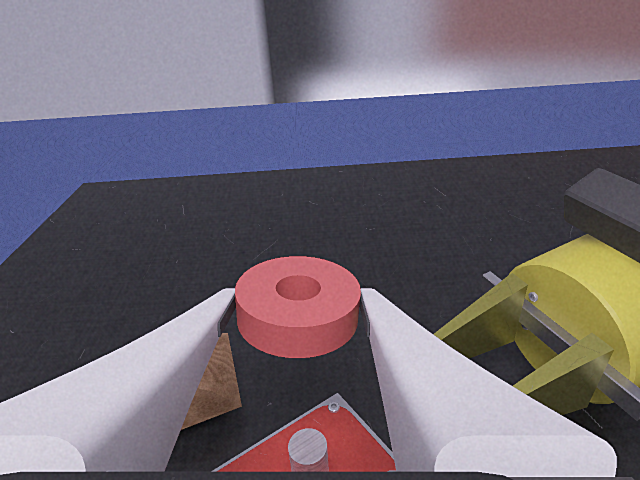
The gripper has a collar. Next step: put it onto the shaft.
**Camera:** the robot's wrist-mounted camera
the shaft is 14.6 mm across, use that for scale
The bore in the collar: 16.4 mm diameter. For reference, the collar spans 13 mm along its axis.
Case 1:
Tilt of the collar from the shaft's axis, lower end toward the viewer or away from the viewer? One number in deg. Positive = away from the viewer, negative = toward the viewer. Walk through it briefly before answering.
Lower end at [297, 316]
10 mm back along its center line: [298, 294]
If it were straight, that would be at [295, 295]
The difference has a component of 1.0 px away from the viewer
At about 1.72 px/mm, that's 1.0 / 1.72 = 0.6 mm
Its back end leans asin(0.6 / 10) = 3° that way, so its lower end points toward the viewer
=> -3

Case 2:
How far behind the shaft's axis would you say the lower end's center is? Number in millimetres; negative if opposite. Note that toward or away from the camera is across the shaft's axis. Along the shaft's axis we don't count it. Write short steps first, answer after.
Lower end at [297, 316], shaft at [307, 445]
Gap along the axis ≈ 40.5 mm
Pushed straight on, it lands at [305, 389]
Its miss has a component of 56.2 px away from the viewer
Scale that way ≈ 2.16 px/mm
Offset = 56.2 / 2.16 = 26.0 mm
=> +26.0

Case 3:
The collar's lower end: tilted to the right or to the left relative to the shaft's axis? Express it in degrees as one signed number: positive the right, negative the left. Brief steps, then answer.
Lower end at [297, 316]
10 mm back along its center line: [298, 294]
If it were straight, that would be at [295, 295]
The difference has a component of 2.6 px to the right
At about 2.75 px/mm, that's 2.6 / 2.75 = 0.9 mm
Its back end leans asin(0.9 / 10) = 5° that way, so its lower end points to the left
=> -5

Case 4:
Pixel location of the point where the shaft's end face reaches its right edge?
[326, 443]

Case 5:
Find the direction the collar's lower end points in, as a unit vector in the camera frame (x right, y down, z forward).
[-0.03, 0.89, 0.46]
